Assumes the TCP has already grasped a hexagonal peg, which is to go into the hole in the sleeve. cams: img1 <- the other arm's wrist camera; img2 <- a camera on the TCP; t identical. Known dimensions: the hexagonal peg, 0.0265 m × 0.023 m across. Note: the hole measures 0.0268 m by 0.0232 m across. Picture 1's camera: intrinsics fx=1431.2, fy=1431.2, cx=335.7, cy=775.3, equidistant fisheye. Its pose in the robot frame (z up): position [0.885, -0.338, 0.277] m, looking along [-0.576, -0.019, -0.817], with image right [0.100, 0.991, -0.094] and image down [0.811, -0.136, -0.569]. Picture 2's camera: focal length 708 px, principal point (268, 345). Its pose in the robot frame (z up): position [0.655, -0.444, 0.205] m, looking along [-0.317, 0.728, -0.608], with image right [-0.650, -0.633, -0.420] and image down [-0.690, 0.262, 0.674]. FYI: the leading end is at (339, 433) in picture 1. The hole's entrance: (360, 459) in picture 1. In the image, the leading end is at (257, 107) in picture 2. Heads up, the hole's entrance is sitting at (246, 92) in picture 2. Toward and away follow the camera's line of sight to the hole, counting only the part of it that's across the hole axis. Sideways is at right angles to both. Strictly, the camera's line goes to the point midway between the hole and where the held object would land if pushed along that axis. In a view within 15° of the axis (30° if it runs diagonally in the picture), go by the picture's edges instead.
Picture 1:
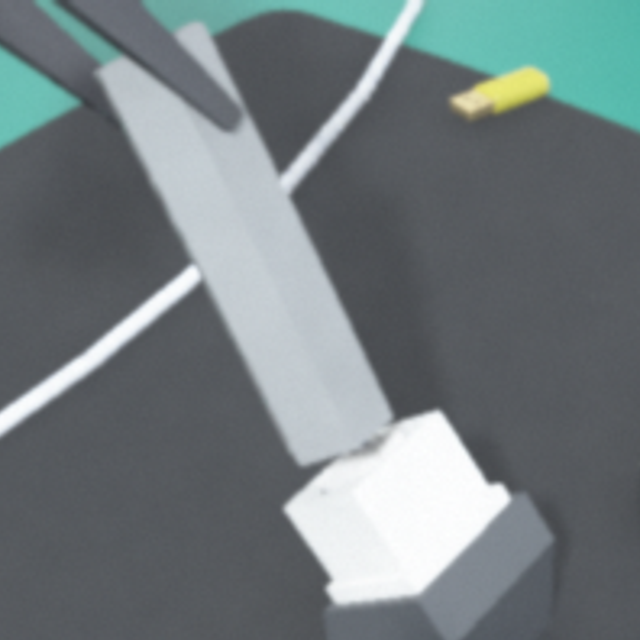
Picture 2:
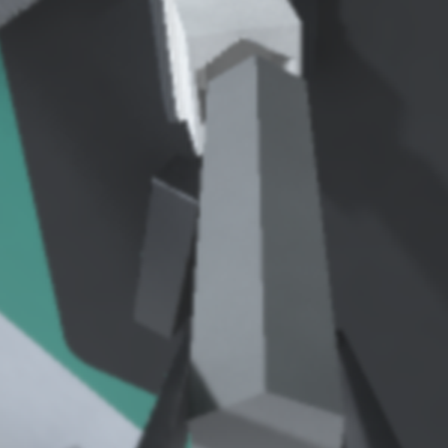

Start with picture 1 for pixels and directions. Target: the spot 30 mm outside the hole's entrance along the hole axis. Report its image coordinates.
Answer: (286, 350)
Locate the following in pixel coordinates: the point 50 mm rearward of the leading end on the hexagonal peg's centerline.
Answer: (243, 238)
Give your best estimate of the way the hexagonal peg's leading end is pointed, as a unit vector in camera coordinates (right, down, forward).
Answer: [0.41, 0.74, 0.54]
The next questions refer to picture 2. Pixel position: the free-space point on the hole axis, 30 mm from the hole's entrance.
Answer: (273, 158)
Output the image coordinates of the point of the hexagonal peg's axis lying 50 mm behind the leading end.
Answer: (261, 244)
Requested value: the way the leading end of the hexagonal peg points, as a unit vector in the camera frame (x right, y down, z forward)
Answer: [-0.03, -0.76, 0.65]
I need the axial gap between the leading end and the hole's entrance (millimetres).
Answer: 7.5 mm
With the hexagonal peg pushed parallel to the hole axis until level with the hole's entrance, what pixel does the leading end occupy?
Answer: (250, 92)
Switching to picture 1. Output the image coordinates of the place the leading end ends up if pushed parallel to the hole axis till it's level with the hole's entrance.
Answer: (357, 460)
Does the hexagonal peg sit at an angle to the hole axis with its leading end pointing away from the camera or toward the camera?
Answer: away
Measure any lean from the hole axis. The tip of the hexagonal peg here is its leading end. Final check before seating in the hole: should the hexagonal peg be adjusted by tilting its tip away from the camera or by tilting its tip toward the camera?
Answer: It should be adjusted by tilting its tip 8.5° toward the camera.
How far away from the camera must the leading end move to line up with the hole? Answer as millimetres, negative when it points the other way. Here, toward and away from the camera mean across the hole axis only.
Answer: -1.0
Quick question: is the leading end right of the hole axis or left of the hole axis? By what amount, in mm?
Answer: left, 0.6 mm
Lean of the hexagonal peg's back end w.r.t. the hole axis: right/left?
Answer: right
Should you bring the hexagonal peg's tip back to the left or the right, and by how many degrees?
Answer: The right, 7.7°
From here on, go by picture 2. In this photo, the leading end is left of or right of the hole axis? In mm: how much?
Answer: right, 1.1 mm
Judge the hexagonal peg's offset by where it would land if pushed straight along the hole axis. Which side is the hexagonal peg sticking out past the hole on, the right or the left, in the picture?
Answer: right
